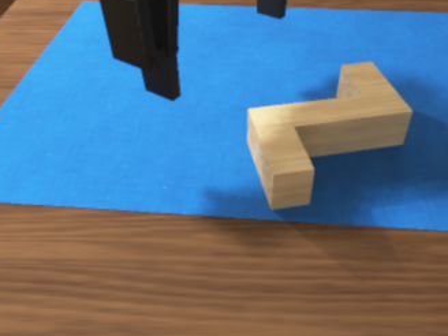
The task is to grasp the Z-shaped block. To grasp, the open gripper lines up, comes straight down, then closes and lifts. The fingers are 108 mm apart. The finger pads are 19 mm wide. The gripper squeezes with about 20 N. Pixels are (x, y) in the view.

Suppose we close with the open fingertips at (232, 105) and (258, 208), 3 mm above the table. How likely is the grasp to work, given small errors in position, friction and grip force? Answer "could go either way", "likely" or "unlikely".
unlikely
